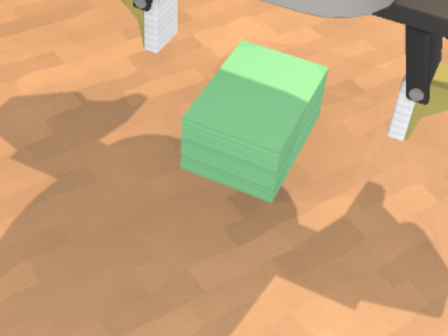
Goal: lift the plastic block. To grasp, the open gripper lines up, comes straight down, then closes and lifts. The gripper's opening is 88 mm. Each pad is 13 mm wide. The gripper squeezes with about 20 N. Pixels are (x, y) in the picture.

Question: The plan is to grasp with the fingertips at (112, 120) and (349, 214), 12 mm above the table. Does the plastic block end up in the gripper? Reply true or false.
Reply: true
